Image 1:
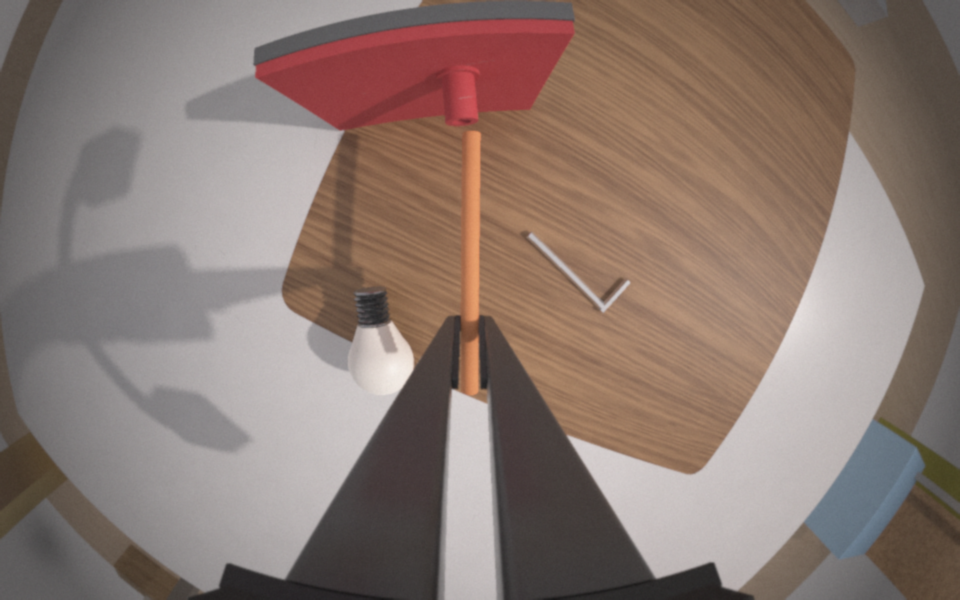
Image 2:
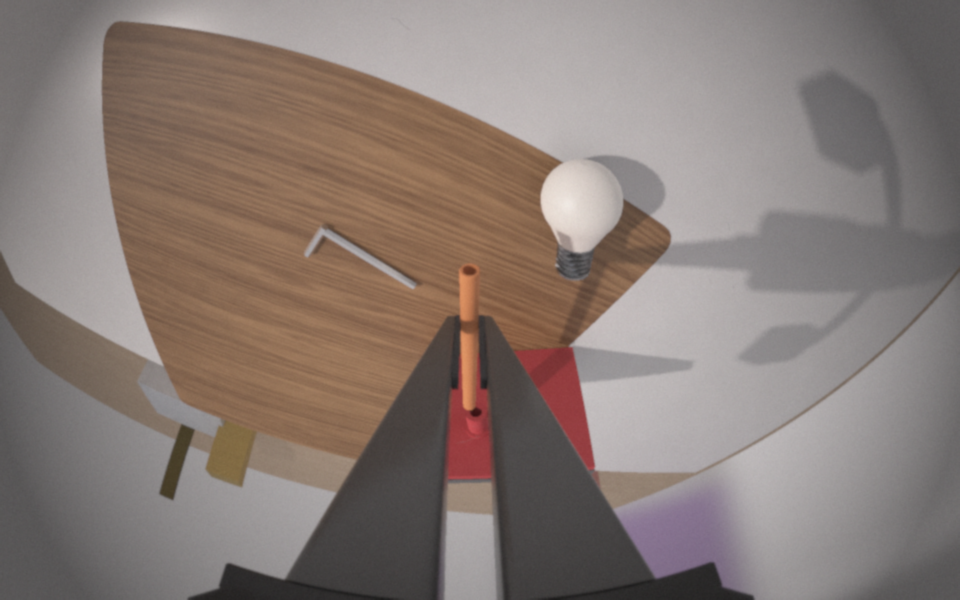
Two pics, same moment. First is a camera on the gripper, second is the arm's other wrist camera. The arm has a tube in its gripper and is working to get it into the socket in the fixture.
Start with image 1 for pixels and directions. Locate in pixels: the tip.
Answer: (471, 133)
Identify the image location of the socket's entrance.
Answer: (461, 121)
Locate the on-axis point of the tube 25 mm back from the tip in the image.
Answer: (470, 200)
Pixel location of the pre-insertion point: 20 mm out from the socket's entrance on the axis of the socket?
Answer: (466, 175)
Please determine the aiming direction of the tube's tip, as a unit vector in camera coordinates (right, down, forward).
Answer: [0.01, -0.98, -0.17]
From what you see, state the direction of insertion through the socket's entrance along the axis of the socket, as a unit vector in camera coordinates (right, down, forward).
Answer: [-0.08, -0.97, -0.22]
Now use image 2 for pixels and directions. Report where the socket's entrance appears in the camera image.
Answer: (475, 411)
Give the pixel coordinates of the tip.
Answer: (469, 404)
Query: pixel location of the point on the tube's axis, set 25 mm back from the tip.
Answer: (469, 382)
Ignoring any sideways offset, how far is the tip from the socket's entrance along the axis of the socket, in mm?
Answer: 4 mm
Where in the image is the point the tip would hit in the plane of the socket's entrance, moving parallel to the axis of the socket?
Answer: (470, 408)
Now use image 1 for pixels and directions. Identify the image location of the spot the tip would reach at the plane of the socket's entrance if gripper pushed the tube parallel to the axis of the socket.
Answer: (470, 122)
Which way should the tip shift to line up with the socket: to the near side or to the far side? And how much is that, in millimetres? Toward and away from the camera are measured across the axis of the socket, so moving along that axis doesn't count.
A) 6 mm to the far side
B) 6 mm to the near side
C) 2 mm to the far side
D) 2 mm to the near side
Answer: D
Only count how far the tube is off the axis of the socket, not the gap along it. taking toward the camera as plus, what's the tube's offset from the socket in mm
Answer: -2 mm
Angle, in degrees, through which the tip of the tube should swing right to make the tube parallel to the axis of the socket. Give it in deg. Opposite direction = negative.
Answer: -5
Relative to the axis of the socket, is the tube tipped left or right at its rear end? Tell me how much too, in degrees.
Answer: 5 deg left
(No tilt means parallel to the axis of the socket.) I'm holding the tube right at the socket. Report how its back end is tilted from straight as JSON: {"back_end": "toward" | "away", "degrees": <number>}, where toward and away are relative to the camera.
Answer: {"back_end": "toward", "degrees": 3}
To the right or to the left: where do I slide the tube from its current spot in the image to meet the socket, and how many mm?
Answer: To the left, 3 mm
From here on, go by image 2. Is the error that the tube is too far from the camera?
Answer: Yes
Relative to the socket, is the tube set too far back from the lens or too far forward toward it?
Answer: Too far back from the lens, 3 mm.
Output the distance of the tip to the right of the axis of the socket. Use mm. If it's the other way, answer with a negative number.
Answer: -3
